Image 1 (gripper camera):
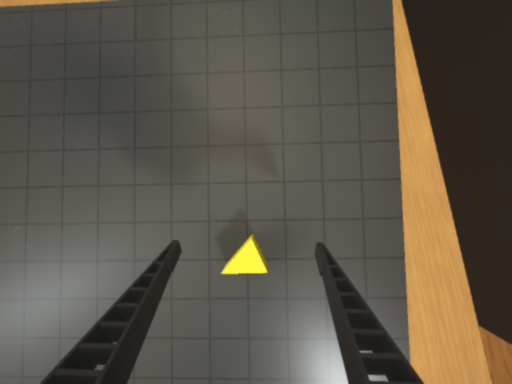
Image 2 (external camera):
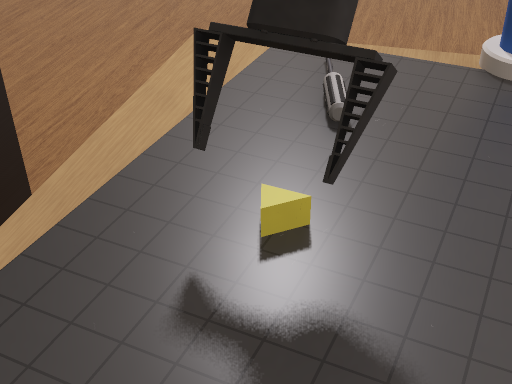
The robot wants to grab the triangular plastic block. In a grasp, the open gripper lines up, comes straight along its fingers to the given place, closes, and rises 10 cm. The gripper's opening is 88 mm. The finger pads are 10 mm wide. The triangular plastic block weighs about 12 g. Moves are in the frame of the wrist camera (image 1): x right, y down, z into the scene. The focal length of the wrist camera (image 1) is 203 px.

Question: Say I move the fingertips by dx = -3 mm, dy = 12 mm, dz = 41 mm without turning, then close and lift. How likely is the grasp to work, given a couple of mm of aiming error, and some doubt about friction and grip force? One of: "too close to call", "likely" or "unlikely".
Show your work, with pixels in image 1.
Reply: Open fingertips: (194, 246) and (297, 248)
Their height above the table: 18 mm
Way in: clear.
The fingers overlap it by 12 mm from their tips.
They meet a corner or a slope.
That's too steep for friction to hold.
Answer: unlikely

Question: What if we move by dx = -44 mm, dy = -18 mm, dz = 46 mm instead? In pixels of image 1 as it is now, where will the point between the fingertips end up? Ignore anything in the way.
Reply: (199, 212)

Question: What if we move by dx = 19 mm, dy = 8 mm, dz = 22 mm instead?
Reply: (273, 249)

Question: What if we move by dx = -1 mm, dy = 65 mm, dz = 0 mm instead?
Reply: (246, 346)
